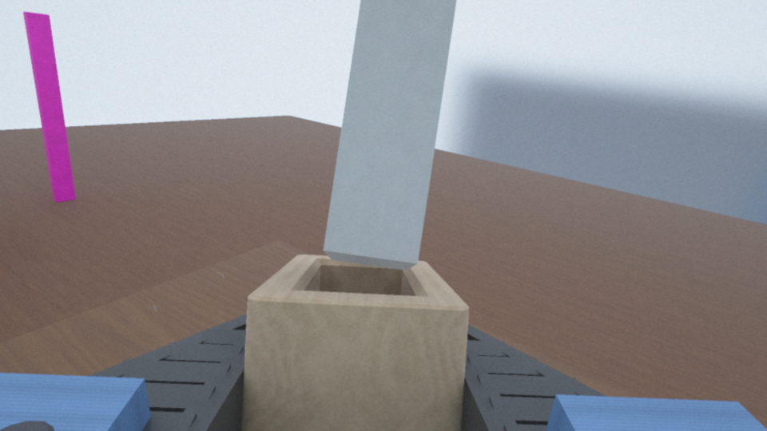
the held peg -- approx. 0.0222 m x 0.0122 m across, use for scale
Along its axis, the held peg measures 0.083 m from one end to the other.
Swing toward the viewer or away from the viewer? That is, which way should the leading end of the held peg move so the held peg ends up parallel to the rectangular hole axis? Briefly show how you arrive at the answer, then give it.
If it were straight, the held peg would be seen about 82° from end-on
It's seen about 84° from end-on
Its rear end leans 84 - 82 = 2° away from the viewer, so its leading end points toward the viewer
Answer: Away
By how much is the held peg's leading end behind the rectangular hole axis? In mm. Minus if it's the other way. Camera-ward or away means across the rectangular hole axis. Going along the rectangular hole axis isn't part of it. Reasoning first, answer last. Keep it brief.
Leading end at (366, 257), rectangular hole at (361, 273)
Gap along the axis ≈ 2.4 mm
Pushed straight in, it lands at (365, 272)
Its miss has a component of 1.1 px away from the viewer
Scale that way ≈ 1.16 px/mm
Offset = 1.1 / 1.16 = 0.9 mm
Answer: 0.9
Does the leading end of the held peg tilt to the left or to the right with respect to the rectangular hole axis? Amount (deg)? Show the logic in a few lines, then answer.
Leading end at (366, 257)
30 mm back along its center line: (395, 65)
If it were straight, that would be at (378, 60)
The difference has a component of 17.5 px to the right
At about 6.53 px/mm, that's 17.5 / 6.53 = 2.7 mm
Its rear end leans asin(2.7 / 30) = 5° that way, so its leading end points to the left
Answer: Left, 5 deg
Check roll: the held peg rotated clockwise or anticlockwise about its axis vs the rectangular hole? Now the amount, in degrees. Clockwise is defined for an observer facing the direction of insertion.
Anticlockwise, 1 deg
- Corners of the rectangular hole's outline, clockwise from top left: (321, 259), (402, 263), (420, 294), (300, 288)
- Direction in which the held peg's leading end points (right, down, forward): [-0.15, 0.99, 0.00]
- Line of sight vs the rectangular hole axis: 80 deg
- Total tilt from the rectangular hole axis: 6 deg
